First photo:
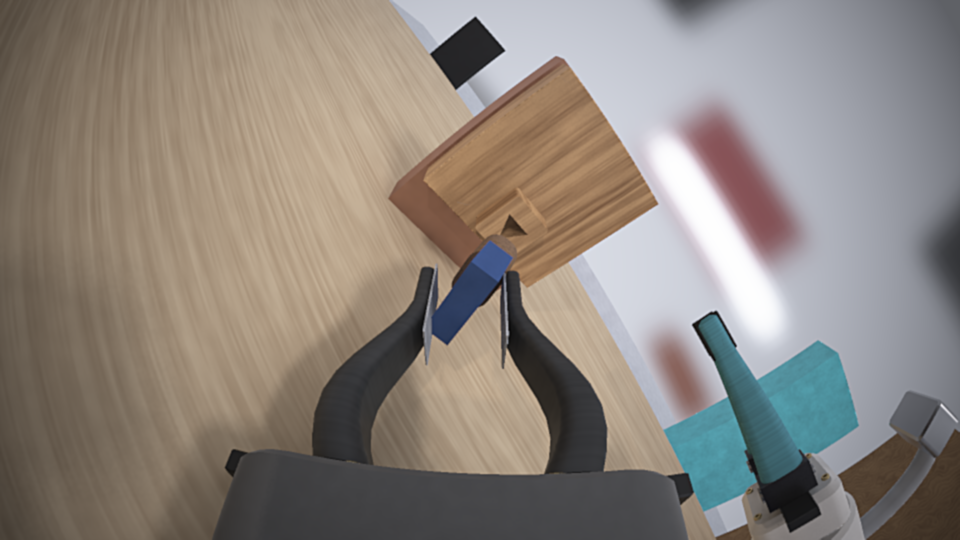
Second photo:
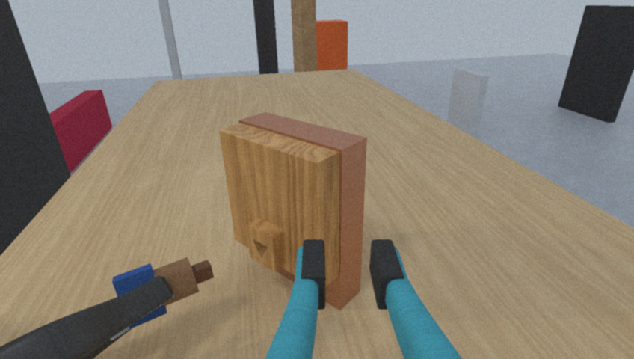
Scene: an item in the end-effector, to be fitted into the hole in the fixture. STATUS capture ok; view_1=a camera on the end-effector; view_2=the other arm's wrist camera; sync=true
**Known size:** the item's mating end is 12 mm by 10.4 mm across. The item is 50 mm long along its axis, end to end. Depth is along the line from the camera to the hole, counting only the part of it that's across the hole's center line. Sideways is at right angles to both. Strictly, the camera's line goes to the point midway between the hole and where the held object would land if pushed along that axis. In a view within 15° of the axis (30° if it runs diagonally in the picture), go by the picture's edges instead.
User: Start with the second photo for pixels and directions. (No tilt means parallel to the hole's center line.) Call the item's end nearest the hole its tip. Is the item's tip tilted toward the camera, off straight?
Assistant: Yes.
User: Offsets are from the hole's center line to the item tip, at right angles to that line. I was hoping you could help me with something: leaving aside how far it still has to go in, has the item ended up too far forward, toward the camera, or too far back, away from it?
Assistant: back
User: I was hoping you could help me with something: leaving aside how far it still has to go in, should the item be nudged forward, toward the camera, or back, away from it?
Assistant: forward
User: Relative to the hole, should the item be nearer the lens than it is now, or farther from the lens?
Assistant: Nearer
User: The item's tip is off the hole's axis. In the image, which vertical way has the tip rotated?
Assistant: Down
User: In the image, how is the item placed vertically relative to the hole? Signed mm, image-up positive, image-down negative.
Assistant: +5.9 mm
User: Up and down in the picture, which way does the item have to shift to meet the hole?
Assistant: Down
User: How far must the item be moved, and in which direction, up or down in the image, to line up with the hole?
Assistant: 5.9 mm down
